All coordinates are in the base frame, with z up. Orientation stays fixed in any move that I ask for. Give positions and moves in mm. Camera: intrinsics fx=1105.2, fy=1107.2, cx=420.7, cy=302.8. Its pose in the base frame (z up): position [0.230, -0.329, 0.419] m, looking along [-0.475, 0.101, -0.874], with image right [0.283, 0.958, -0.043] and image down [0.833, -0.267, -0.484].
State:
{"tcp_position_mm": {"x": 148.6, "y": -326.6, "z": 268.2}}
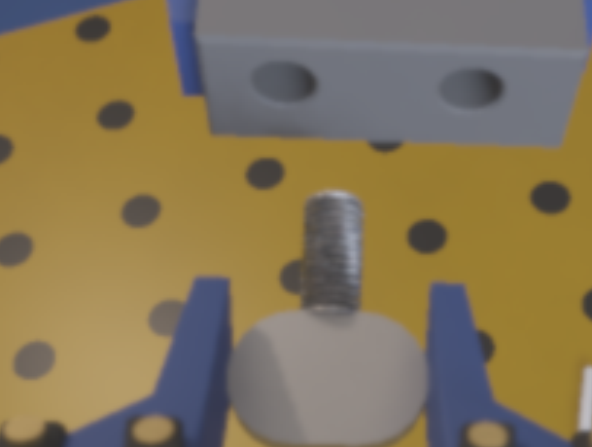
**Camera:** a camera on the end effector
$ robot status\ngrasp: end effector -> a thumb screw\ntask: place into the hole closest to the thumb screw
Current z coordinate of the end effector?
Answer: 268.2
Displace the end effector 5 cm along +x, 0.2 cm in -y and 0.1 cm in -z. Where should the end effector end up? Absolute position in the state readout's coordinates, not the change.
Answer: {"x": 198.6, "y": -328.6, "z": 267.2}
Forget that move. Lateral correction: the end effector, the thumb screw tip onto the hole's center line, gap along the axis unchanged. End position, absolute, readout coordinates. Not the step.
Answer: {"x": 146.1, "y": -335.5, "z": 269.7}
